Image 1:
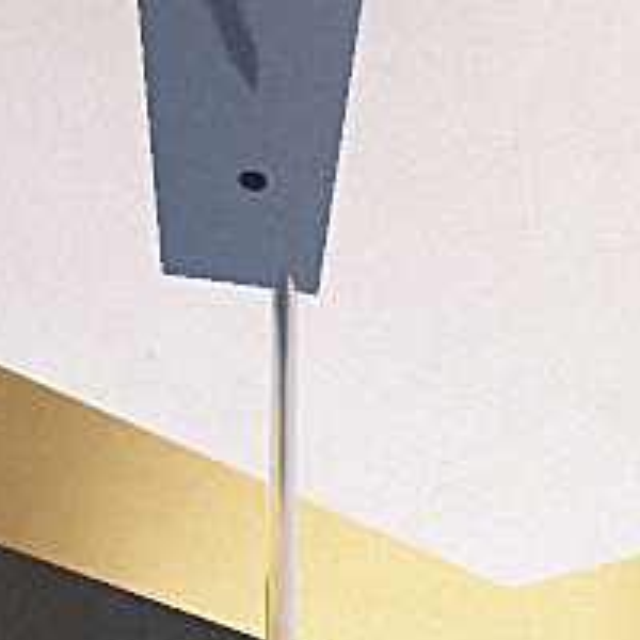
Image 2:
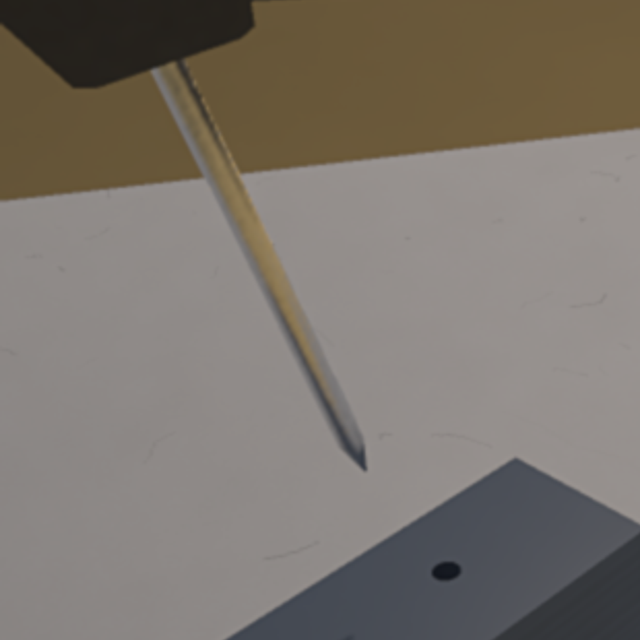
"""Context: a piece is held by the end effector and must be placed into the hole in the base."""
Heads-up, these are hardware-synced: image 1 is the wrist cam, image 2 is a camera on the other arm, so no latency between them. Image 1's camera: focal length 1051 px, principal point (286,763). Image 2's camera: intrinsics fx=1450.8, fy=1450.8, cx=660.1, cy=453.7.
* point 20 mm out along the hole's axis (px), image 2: (423,385)
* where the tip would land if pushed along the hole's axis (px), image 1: (298,155)
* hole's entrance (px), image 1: (252,181)
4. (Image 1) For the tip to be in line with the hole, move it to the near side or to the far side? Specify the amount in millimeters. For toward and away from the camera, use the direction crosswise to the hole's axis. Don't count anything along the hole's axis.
4.2 mm to the far side
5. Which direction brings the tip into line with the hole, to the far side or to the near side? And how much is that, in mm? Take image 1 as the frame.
4.2 mm to the far side
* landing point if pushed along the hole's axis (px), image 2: (381,574)
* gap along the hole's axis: 11.6 mm
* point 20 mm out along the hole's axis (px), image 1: (228,372)
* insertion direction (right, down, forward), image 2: [0.01, 0.81, 0.59]
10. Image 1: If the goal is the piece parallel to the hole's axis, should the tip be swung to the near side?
yes
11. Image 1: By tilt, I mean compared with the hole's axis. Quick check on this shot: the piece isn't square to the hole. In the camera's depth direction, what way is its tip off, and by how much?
Away from the camera, 13°
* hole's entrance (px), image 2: (446,571)
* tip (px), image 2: (365,470)
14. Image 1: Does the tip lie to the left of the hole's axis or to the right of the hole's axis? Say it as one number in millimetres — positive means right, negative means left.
3.9
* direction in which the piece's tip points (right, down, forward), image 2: [0.21, 0.72, 0.66]
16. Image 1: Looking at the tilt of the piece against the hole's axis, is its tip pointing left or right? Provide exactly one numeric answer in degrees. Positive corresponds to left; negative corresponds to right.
4
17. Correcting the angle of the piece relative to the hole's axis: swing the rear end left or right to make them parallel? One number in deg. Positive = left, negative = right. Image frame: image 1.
4
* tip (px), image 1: (284,269)
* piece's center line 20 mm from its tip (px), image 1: (282,450)
